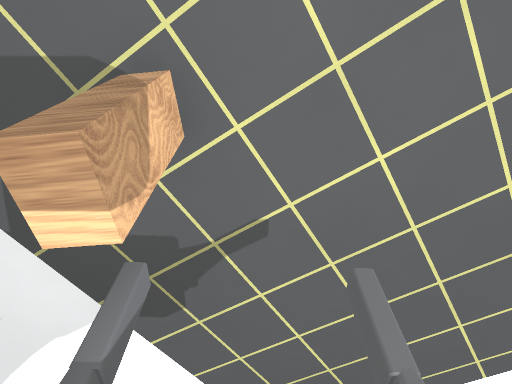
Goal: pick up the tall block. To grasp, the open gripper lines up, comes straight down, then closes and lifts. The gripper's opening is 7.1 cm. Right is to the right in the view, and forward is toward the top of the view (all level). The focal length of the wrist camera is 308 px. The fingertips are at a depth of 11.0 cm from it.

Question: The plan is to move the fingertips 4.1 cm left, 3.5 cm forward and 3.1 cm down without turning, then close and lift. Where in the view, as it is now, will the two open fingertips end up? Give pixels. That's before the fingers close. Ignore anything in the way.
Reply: [51, 149] and [235, 154]

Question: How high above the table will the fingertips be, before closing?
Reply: 2.7 cm

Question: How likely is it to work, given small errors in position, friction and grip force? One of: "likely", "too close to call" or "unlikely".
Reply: likely
